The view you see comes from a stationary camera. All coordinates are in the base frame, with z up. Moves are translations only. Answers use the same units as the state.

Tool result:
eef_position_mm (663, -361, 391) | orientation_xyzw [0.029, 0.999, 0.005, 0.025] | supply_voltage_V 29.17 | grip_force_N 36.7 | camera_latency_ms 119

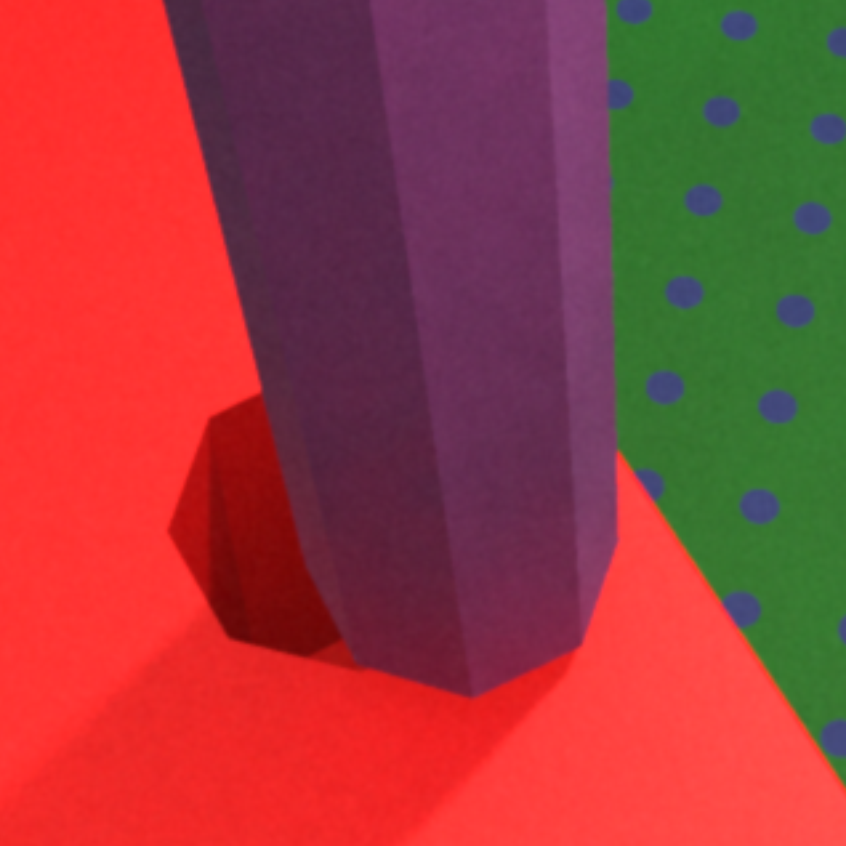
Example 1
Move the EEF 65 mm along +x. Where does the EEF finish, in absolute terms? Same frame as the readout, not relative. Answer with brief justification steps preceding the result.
Now at (663, -361, 391)
Move by (65, 0, 0)
x: 663 + 65 = 728
y: -361 + 0 = -361
z: 391 + 0 = 391
Final answer: (728, -361, 391)
